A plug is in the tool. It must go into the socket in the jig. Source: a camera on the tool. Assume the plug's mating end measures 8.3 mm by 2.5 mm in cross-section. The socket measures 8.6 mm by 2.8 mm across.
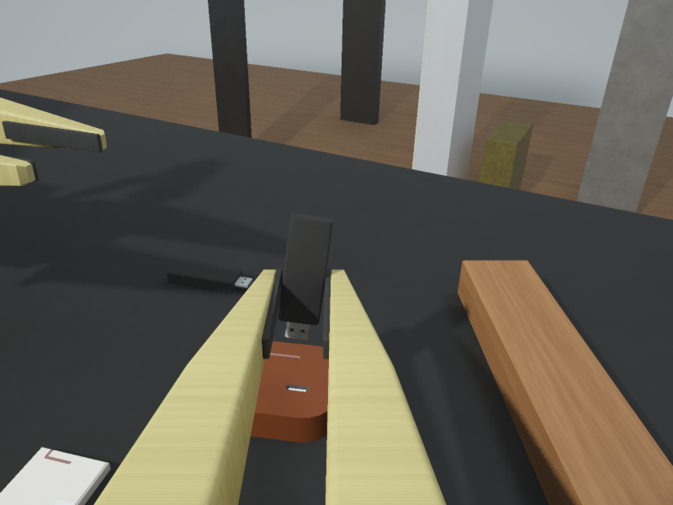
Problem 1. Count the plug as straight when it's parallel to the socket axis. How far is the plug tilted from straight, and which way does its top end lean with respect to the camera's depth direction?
11.4 degrees, top end away from the camera
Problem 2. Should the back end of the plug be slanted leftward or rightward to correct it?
It should be slanted leftward.
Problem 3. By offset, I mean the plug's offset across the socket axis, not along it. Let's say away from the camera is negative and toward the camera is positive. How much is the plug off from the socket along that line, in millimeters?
-0.8 mm
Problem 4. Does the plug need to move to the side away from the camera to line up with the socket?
No
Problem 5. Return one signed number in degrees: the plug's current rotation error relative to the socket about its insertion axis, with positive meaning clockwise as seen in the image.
-7.9
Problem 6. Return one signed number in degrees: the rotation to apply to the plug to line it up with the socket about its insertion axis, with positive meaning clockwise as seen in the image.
7.9
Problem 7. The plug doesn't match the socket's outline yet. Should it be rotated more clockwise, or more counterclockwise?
It should be rotated more clockwise.
